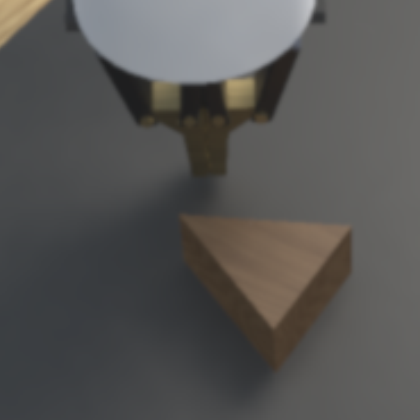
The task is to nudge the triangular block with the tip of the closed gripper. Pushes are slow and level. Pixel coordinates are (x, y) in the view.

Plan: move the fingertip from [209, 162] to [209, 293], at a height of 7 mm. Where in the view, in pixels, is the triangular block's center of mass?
[269, 278]

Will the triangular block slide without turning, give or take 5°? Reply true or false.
false
